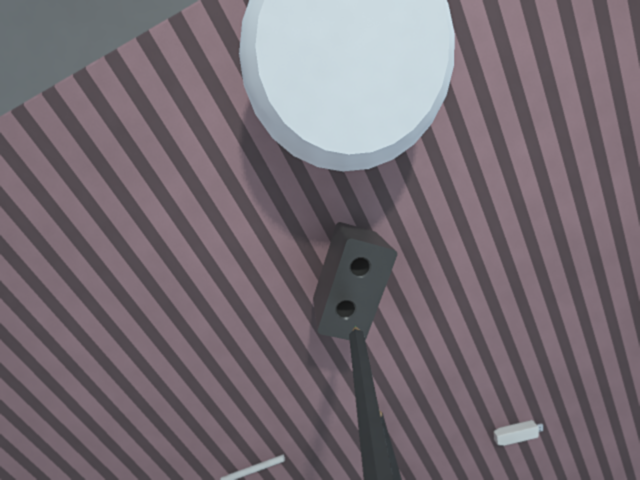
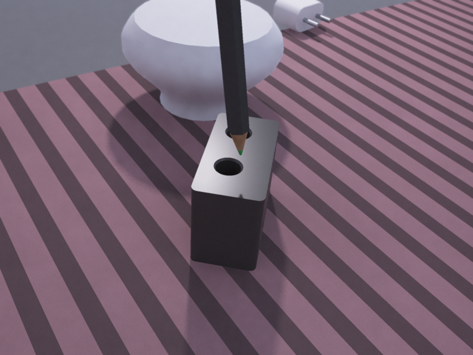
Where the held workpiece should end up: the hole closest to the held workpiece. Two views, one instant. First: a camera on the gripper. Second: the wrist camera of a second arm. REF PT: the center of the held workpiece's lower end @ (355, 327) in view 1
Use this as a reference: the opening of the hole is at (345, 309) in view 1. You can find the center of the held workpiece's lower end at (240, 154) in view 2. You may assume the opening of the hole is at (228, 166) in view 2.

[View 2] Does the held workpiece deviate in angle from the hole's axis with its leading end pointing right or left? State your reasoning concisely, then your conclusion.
Leading end at (240, 154)
50 mm back along its center line: (231, 48)
If it were straight, that would be at (250, 52)
The difference has a component of 18.7 px left
At about 2.52 px/mm, that's 18.7 / 2.52 = 7.4 mm
Its back end leans asin(7.4 / 50) = 9° that way, so its leading end points right
Final answer: right
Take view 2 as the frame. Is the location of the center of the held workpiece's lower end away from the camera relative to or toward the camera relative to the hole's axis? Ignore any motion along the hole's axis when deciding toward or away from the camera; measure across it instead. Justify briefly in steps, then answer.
View 2: leading end at (240, 154), hole at (228, 166)
View 1: leading end at (355, 327), hole at (345, 309)
Let g be the gap along the axis, d the offset away from view 2's camera, and s the offset to the right in view 2
s ≈ 5.3 mm
In view 2 it looks 5.7 mm out along the axis: 0.79 g + 0.61 d - 0.01 s = 5.7
In view 1 it looks 11.9 mm out along the axis: 0.5 g - 0.77 d + 0.41 s = 11.9
Solving: g = 11.3 mm, d = -5.3 mm
Final answer: toward
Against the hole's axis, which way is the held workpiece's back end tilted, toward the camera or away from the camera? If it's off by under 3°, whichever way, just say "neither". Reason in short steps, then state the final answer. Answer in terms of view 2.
If it were straight, the held workpiece would be seen about 54° from end-on
It's seen about 59° from end-on
Its back end leans 59 - 54 = 5° away from the camera, so its leading end points toward the camera
Final answer: away
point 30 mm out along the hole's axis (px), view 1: (354, 335)
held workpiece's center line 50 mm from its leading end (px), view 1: (362, 373)
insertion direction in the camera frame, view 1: [-0.09, -0.27, 0.96]
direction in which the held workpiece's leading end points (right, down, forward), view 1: [0.04, -0.16, 0.99]
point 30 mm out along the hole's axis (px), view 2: (232, 112)
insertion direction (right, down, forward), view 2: [-0.07, 0.78, 0.63]
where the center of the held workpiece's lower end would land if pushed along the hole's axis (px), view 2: (238, 174)
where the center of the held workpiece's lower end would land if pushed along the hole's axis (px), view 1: (352, 318)
